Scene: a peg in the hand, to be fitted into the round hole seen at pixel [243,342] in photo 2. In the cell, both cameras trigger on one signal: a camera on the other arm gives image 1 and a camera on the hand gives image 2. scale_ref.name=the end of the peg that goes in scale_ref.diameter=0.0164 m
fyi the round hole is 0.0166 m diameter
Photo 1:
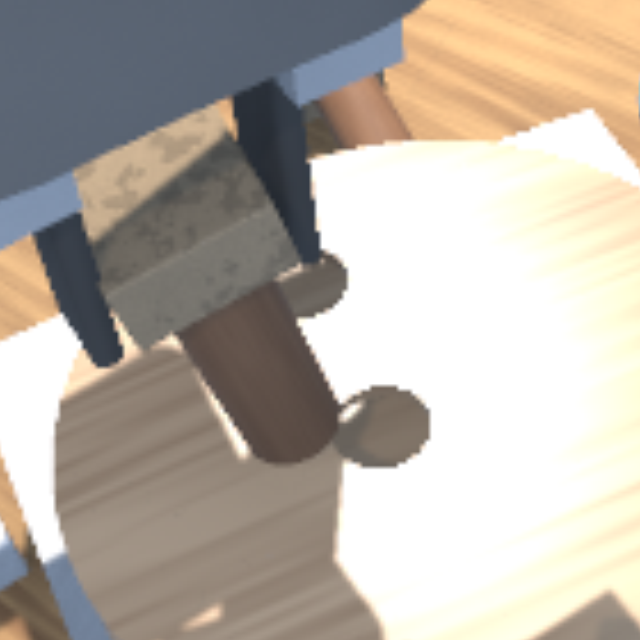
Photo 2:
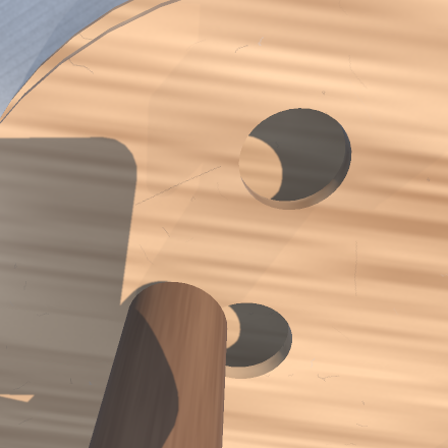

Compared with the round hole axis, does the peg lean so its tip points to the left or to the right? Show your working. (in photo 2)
Tip at [177, 319]
20 mm back along its center line: [162, 408]
If it were straight, that would be at [185, 412]
The difference has a component of 22.5 px to the left
At about 7.36 px/mm, that's 22.5 / 7.36 = 3.1 mm
Its tail end leans asin(3.1 / 20) = 9° that way, so its tip points to the right
So: Right
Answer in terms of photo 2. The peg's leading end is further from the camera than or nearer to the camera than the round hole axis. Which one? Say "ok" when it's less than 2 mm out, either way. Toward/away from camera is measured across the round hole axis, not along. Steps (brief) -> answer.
Photo 2: tip at [177, 319], round hole at [243, 342]
Photo 1: tip at [293, 424], round hole at [381, 426]
Let g be the gap along the axis, d the offset away from photo 2's camera, and s the offset to the right in photo 2
s ≈ -10.4 mm
In photo 2 it looks -5.5 mm out along the axis: 0.65 g + 0.75 d + 0.05 s = -5.5
In photo 1 it looks 2.8 mm out along the axis: 0.57 g - 0.67 d + 0.47 s = 2.8
Solving: g = 2.8 mm, d = -9.1 mm
So: Nearer
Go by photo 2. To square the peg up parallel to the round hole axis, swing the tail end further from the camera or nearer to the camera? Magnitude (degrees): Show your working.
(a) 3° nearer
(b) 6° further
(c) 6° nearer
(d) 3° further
Tip at [177, 319]
20 mm back along its center line: [162, 408]
If it were straight, that would be at [185, 412]
The difference has a component of 5.1 px nearer to the camera
At about 5.56 px/mm, that's 5.1 / 5.56 = 0.9 mm
Its tail end leans asin(0.9 / 20) = 3° that way, so its tip points further from the camera
So: d
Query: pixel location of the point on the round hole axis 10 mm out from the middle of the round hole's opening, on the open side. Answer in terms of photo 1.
[374, 390]
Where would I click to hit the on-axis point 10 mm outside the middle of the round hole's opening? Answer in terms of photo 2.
[253, 384]
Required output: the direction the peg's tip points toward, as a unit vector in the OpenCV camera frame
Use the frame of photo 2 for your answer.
[0.20, -0.39, 0.90]
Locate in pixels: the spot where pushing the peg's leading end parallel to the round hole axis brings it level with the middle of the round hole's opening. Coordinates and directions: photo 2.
[176, 308]
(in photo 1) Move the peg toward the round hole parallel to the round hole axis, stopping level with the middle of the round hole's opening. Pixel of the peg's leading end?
[296, 434]
